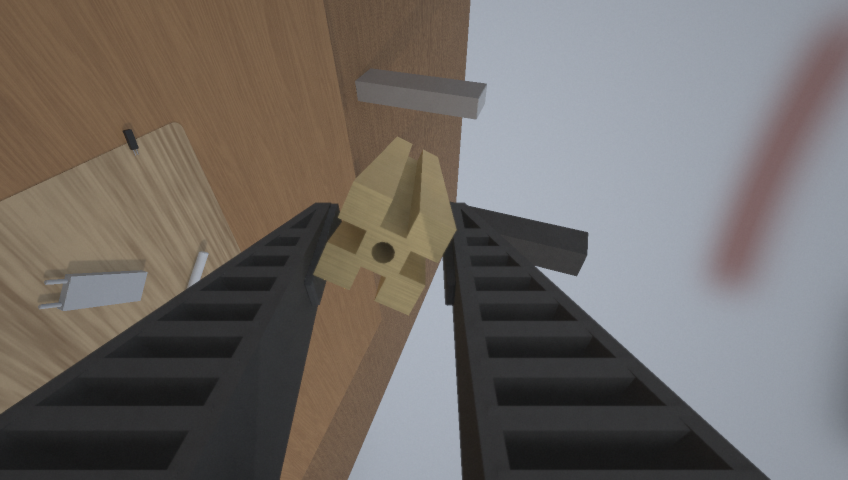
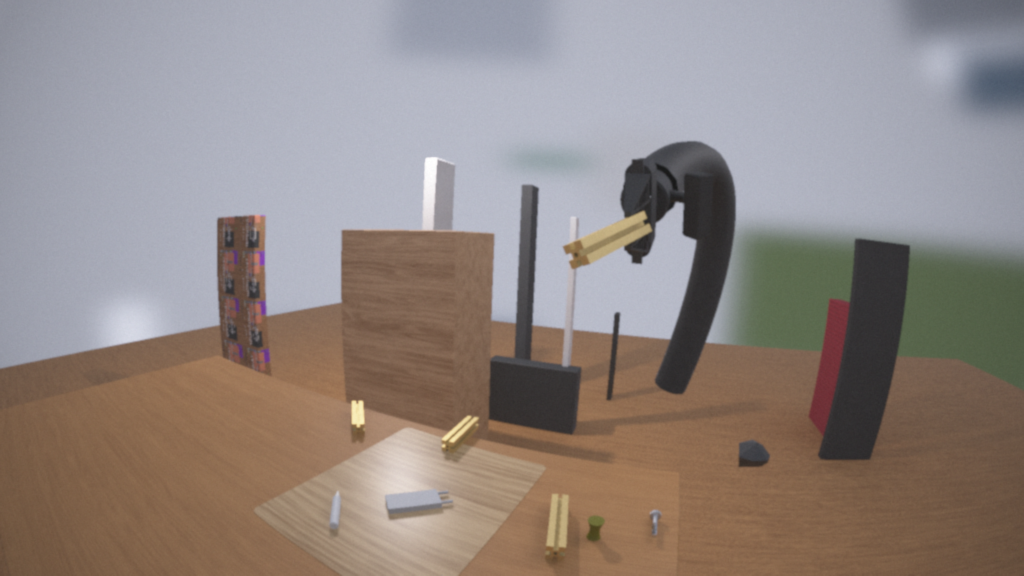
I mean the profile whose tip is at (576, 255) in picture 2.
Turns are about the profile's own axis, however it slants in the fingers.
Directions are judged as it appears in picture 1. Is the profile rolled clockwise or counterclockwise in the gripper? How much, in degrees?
26.4° clockwise
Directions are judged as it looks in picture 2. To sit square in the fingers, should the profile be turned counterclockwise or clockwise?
clockwise
